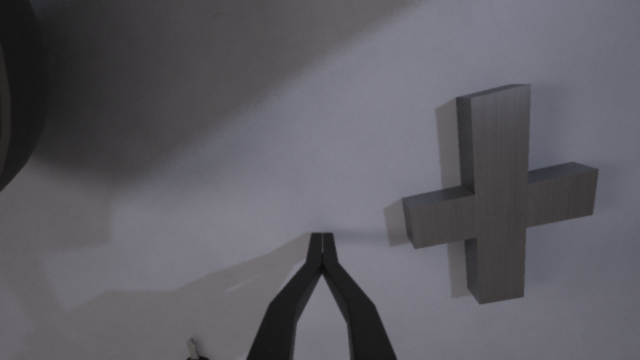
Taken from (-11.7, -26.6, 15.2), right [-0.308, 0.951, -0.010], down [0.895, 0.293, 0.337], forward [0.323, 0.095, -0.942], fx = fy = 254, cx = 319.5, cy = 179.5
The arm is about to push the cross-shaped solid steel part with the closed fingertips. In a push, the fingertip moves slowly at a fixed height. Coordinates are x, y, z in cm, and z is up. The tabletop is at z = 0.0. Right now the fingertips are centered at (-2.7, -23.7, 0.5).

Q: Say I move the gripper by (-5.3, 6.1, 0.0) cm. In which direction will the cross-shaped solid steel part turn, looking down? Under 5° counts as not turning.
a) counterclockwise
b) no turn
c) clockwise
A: c

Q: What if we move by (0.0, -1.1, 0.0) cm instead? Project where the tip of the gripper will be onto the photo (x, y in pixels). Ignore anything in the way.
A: (306, 234)

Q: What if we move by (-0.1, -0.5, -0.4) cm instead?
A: (315, 232)
